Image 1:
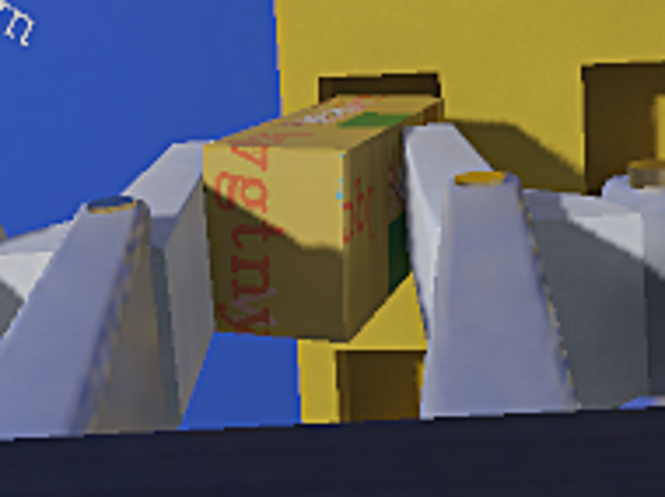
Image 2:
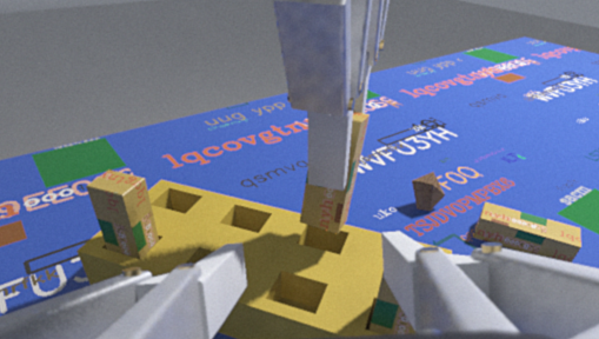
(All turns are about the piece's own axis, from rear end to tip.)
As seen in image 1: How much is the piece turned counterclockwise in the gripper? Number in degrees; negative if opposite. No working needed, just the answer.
-4

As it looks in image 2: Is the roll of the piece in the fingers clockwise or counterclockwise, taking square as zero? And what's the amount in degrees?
Clockwise, 4 degrees

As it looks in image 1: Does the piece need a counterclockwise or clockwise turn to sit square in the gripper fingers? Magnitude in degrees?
Counterclockwise, 4 degrees

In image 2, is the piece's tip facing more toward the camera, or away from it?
Away
